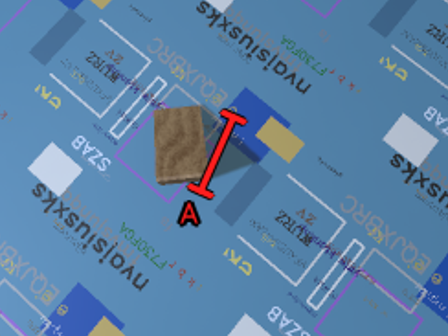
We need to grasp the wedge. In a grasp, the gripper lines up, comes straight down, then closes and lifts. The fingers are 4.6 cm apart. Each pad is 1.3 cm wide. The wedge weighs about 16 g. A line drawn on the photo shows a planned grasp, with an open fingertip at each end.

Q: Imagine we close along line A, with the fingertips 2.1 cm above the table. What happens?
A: It slips out as the fingers close.
